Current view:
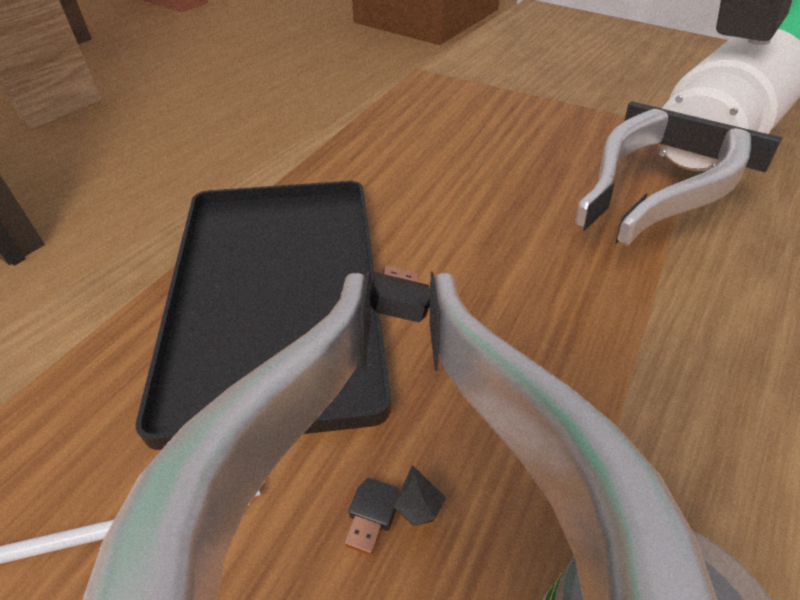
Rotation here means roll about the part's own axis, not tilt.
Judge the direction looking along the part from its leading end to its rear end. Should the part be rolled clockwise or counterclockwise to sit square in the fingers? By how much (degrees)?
clockwise, 14.5°
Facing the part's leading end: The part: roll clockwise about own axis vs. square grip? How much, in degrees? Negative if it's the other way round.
-14.5
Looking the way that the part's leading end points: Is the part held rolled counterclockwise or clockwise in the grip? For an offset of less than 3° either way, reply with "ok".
clockwise
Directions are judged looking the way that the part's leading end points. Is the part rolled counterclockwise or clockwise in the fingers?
clockwise
